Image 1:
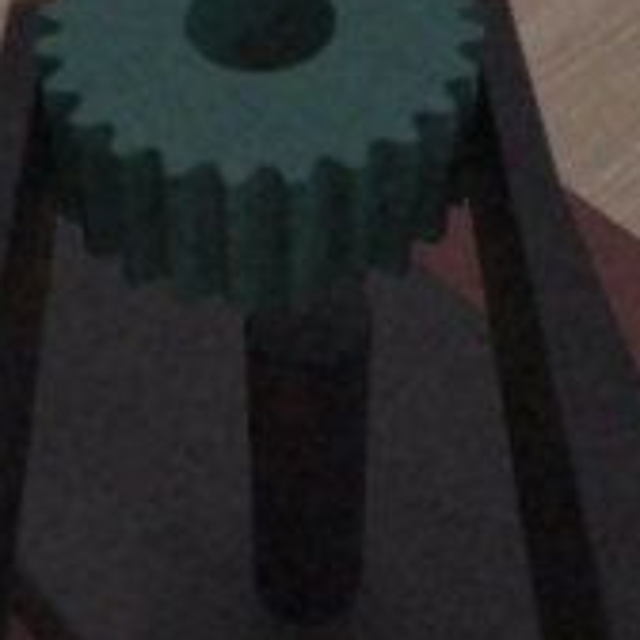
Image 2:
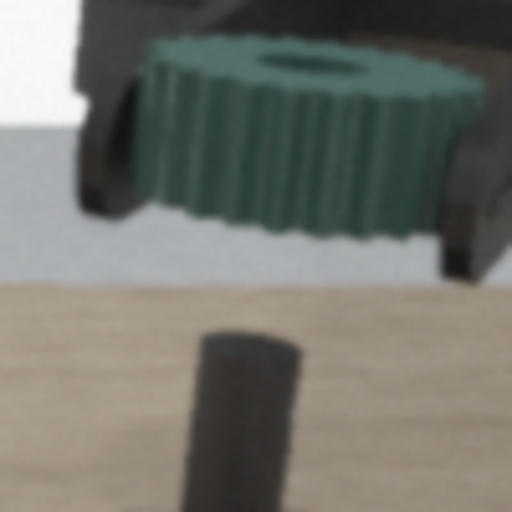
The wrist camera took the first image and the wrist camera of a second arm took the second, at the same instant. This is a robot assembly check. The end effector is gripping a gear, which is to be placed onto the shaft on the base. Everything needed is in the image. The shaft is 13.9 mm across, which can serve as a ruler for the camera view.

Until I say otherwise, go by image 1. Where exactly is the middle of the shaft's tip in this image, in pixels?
(308, 319)

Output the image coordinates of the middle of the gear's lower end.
(263, 149)

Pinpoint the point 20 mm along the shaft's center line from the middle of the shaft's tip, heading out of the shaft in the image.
(308, 191)

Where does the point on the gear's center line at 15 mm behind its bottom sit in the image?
(260, 38)

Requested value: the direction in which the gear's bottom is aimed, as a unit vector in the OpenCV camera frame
[-0.01, 0.79, 0.61]

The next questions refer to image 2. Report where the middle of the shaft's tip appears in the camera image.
(251, 346)

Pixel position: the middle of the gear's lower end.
(295, 200)

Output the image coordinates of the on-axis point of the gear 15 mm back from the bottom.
(310, 83)

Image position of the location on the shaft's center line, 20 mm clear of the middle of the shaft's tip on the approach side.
(269, 199)

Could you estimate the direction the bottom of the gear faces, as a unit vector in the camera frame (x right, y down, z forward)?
[-0.08, 0.96, 0.27]

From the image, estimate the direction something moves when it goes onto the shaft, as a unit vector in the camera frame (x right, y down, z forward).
[-0.08, 0.96, 0.27]

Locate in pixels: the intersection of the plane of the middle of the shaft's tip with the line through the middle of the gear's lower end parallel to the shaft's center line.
(274, 360)

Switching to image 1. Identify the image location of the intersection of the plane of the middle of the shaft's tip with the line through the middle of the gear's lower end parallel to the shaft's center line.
(266, 287)

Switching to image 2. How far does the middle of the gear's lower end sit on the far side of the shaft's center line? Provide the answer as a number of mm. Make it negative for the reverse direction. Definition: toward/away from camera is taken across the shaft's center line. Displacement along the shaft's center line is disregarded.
-5.5

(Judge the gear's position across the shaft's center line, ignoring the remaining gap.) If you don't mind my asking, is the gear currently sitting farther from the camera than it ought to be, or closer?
closer
